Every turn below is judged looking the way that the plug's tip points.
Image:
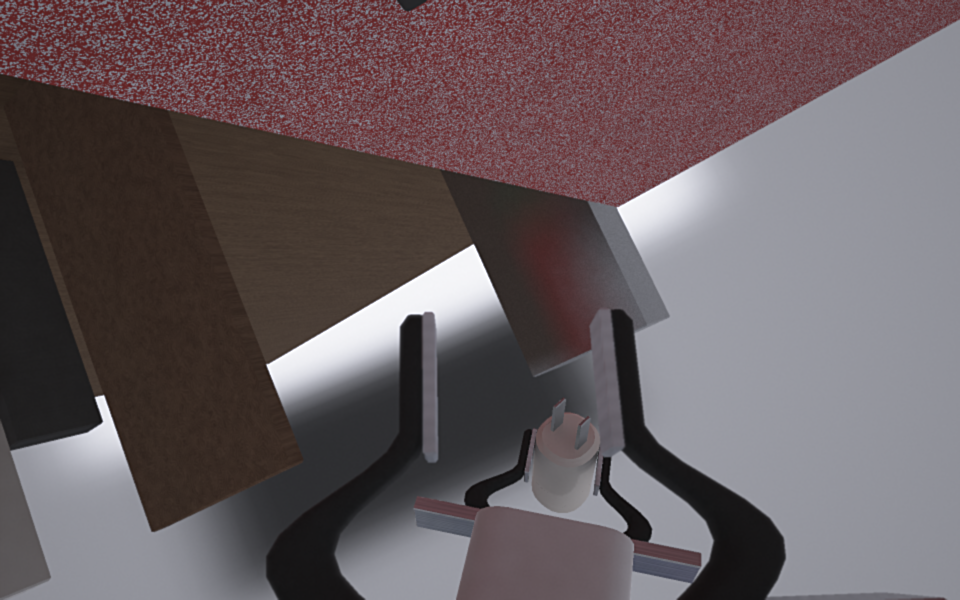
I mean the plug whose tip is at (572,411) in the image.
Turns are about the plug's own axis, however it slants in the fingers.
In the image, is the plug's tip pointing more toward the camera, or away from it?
toward
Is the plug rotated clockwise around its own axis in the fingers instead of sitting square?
no
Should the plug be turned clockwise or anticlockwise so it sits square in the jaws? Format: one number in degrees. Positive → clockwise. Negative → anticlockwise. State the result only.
32
